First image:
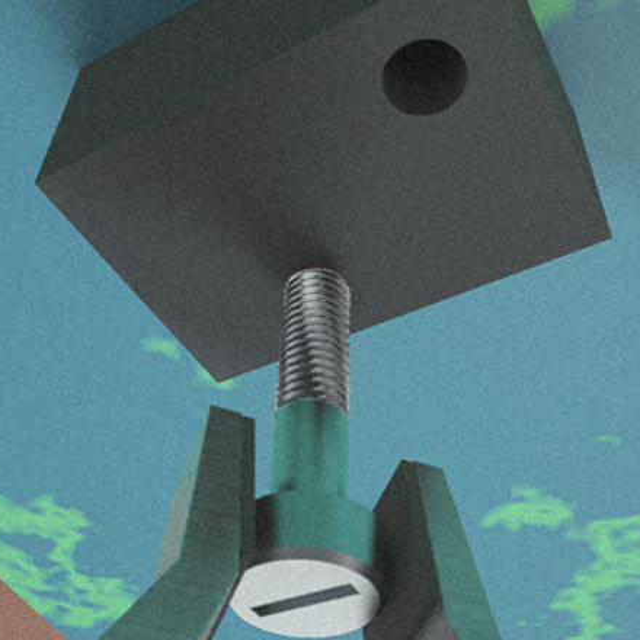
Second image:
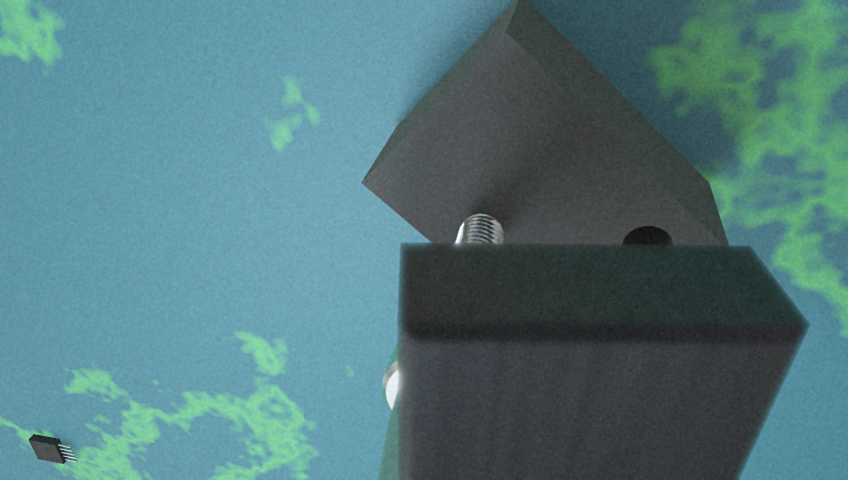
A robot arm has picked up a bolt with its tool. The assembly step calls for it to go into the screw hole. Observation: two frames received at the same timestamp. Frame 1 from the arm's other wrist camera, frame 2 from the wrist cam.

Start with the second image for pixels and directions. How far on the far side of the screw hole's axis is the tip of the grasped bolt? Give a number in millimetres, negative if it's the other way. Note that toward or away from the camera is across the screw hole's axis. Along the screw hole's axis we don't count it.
-3
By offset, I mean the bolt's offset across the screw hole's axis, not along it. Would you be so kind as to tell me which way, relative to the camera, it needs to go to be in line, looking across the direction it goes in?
Away from the camera
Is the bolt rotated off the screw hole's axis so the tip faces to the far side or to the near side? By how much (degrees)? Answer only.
0°
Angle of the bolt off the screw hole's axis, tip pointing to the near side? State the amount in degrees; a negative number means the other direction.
0
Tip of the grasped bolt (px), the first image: [317, 290]
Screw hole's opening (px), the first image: [424, 78]
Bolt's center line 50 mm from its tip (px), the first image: [304, 588]
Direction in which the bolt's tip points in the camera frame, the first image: [0.07, -0.72, 0.70]
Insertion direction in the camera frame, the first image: [0.07, -0.72, 0.70]
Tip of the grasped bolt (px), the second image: [482, 231]
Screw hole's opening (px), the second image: [647, 246]
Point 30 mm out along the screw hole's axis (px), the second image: [658, 337]
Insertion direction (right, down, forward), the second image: [0.21, -0.54, 0.81]
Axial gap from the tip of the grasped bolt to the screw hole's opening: 3 mm
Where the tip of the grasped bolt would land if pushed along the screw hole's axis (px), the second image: [484, 224]
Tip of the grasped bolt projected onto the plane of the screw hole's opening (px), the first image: [317, 278]
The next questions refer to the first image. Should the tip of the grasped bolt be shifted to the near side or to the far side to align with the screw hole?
Near side
